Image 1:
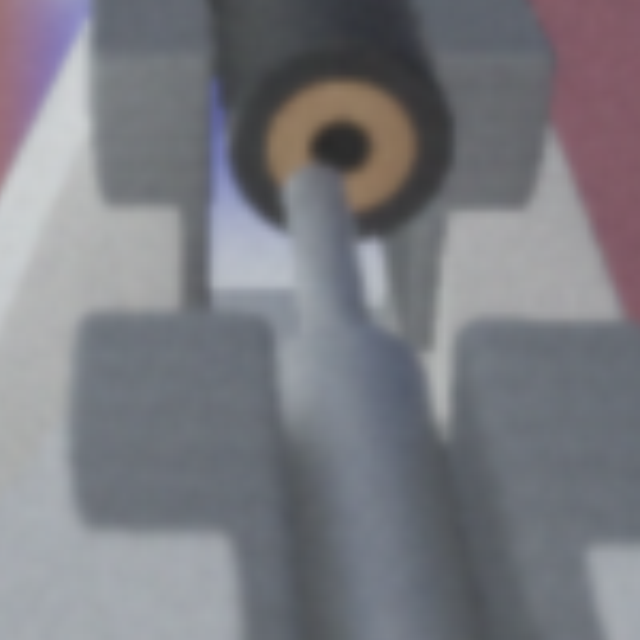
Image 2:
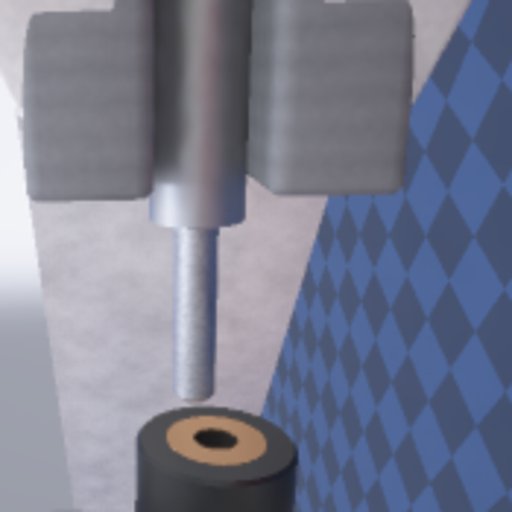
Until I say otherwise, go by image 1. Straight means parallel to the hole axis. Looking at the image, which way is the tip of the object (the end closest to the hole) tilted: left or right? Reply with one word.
right
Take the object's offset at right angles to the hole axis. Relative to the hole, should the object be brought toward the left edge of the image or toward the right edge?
It should be brought toward the right edge.
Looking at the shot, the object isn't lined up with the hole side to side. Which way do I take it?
Right
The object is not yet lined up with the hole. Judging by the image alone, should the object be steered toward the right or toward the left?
Toward the right
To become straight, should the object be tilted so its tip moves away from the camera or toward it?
It should be tilted so its tip moves away from the camera.
